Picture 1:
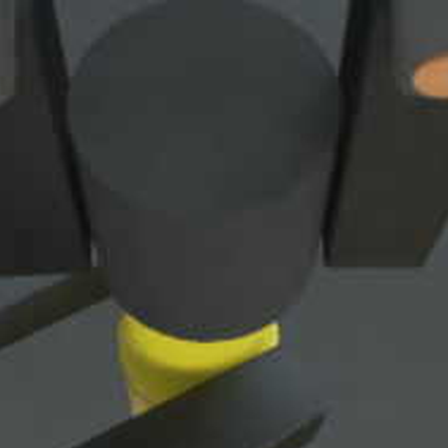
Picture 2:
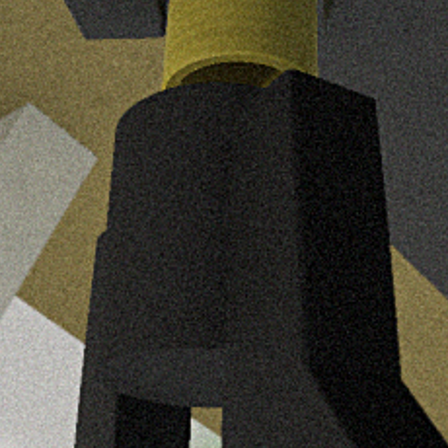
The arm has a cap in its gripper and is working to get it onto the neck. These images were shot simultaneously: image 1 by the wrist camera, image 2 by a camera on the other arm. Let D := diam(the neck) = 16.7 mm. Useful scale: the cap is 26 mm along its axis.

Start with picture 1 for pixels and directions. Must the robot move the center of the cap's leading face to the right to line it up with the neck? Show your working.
Leading end at [207, 243], neck at [194, 257]
Gap along the axis ≈ 4.8 mm
Pushed straight on, it lands at [207, 264]
Its miss has a component of 13.0 px to the right
Scale that way ≈ 9.4 px/mm
Offset = 13.0 / 9.4 = 1.4 mm
So: No
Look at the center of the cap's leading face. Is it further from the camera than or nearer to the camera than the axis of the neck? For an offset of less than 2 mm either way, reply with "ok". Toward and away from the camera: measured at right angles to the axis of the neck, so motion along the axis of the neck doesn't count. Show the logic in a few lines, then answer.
Picture 1: leading end at [207, 243], neck at [194, 257]
Picture 2: leading end at [223, 139], neck at [239, 97]
Let g be the gap along the axis, d the offset away from picture 1's camera, and s the offset to the right in picture 1
s ≈ 1.4 mm
In picture 1 it looks 1.3 mm out along the axis: 0.46 g + 0.89 d - 0.01 s = 1.3
In picture 2 it looks 4.4 mm out along the axis: 0.85 g + 0.25 d + 0.47 s = 4.4
Solving: g = 4.7 mm, d = -0.9 mm
So: ok
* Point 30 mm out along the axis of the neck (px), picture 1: [187, 93]
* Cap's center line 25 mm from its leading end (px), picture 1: [204, 104]
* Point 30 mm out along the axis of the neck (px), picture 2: [230, 374]
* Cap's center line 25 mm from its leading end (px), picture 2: [214, 373]
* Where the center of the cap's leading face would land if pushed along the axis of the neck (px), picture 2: [225, 101]
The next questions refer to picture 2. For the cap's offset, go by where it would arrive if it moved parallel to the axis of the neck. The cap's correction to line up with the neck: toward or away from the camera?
Toward
